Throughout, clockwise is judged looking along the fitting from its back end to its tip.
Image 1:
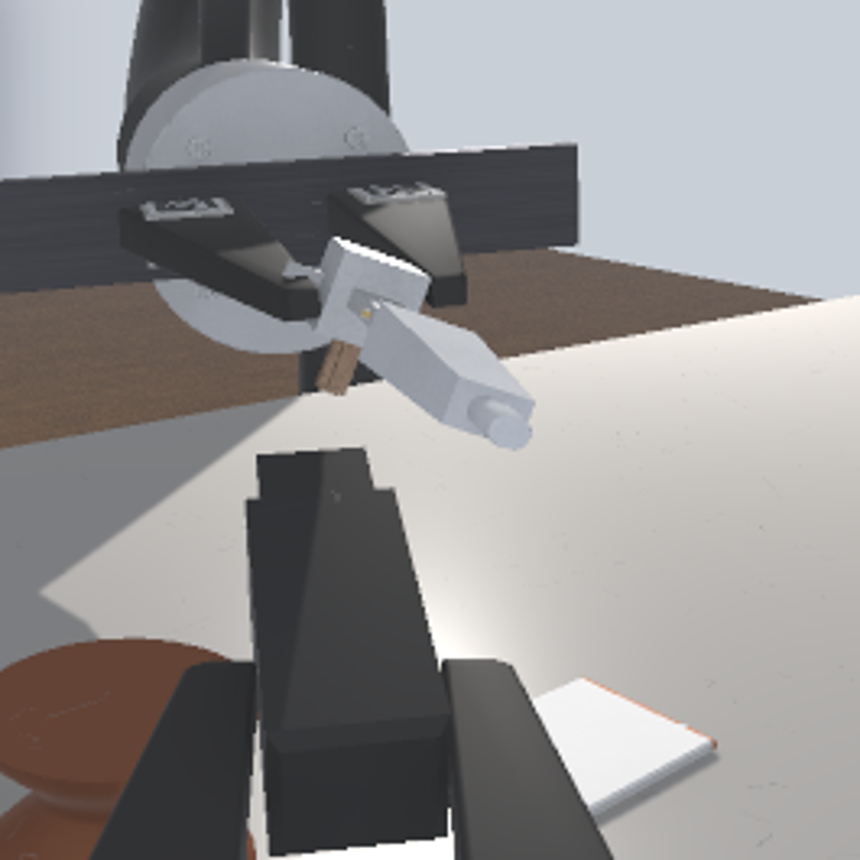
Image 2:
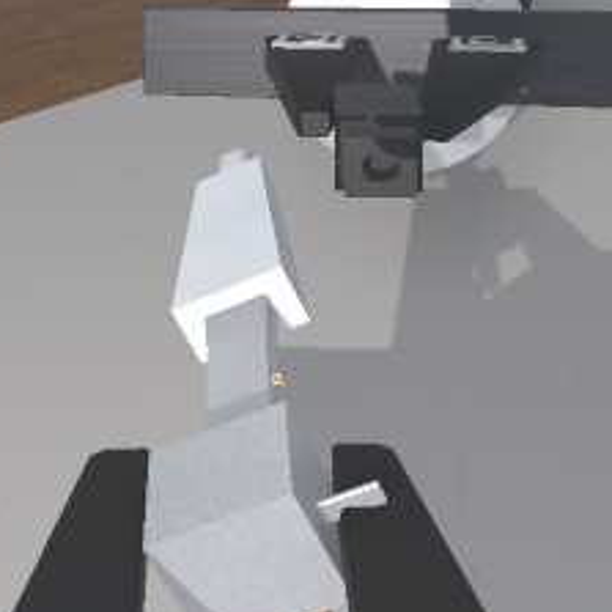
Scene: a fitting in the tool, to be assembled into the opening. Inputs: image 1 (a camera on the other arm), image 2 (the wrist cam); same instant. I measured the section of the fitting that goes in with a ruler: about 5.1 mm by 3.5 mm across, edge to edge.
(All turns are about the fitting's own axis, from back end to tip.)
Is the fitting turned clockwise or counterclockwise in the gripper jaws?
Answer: counterclockwise

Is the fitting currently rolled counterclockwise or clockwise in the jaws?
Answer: counterclockwise
